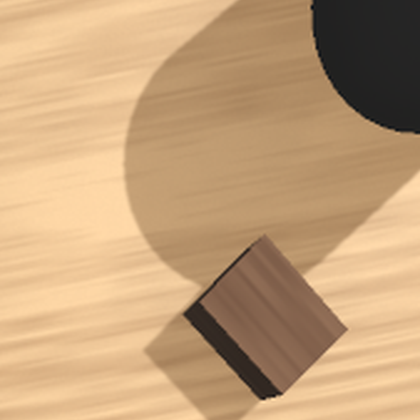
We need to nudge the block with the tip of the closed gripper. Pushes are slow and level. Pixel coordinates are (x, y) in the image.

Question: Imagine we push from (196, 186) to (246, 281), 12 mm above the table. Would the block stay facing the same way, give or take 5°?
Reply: Yes
